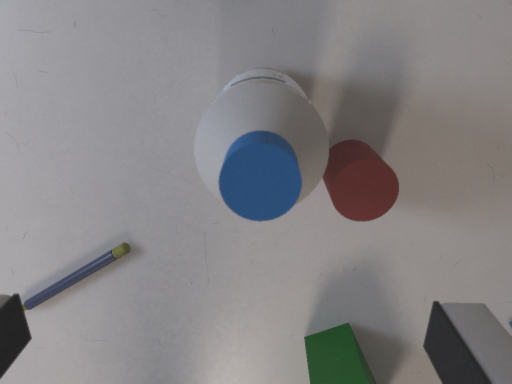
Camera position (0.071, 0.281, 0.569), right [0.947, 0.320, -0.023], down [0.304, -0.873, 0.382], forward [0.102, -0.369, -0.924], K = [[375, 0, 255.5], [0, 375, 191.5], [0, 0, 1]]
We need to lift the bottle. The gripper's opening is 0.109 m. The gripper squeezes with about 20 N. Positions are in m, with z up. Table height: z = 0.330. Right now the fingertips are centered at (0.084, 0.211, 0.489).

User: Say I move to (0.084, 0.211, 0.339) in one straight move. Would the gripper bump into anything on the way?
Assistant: Yes.

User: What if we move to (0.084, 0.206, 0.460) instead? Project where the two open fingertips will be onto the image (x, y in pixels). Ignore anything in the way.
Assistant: (72, 270) and (387, 275)

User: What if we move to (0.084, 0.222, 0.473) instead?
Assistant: (59, 254) and (424, 259)
